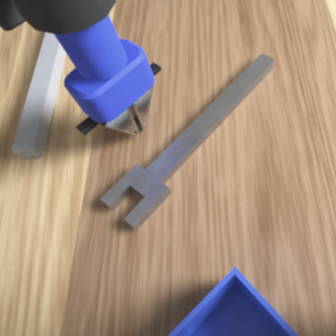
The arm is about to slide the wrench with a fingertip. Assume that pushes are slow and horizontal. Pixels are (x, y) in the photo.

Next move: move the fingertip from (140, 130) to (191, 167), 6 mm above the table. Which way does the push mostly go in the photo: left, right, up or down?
right

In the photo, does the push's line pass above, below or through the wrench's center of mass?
Below it

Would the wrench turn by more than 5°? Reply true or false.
true
